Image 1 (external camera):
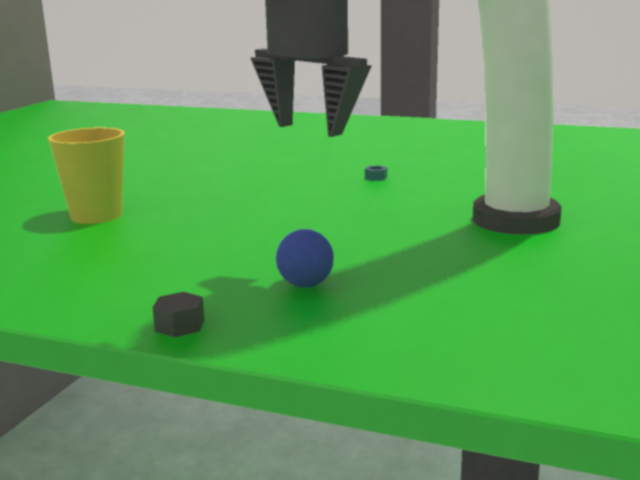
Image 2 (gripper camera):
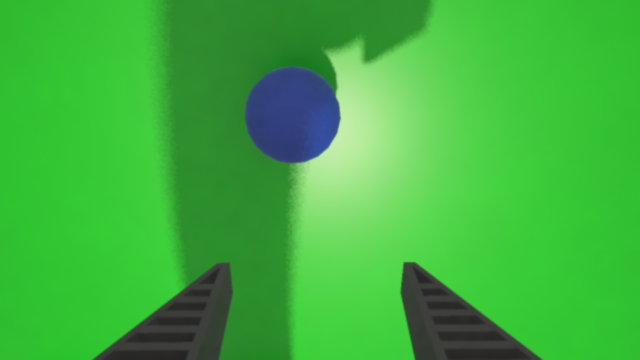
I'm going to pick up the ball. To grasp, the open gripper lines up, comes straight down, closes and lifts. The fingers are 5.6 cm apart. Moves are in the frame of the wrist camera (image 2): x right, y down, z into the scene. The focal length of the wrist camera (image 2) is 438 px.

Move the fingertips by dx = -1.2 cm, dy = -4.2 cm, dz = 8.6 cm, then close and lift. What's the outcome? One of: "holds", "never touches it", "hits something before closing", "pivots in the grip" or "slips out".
slips out

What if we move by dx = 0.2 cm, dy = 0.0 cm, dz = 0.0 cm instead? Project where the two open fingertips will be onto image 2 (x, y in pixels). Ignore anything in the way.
(237, 277) and (408, 277)

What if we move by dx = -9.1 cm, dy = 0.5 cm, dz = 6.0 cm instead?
(62, 259) and (183, 259)

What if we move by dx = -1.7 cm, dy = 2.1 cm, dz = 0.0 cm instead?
(179, 343) and (349, 342)
